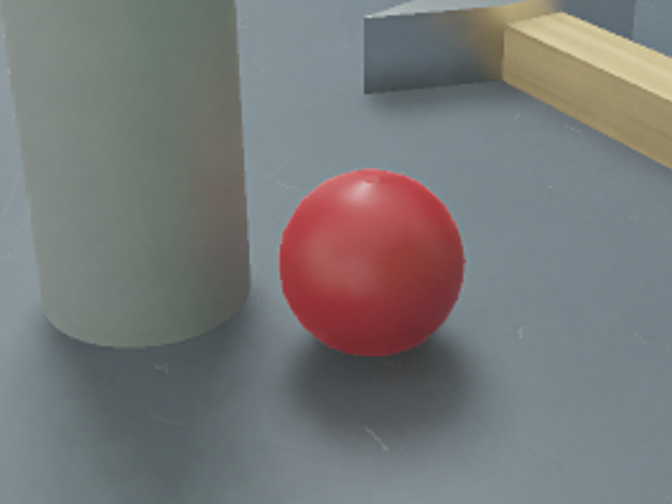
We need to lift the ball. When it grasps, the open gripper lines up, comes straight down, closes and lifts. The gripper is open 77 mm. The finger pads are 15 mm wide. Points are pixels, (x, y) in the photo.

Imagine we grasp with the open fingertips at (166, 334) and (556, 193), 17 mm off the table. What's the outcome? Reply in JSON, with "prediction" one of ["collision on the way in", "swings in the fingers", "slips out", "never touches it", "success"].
{"prediction": "success"}
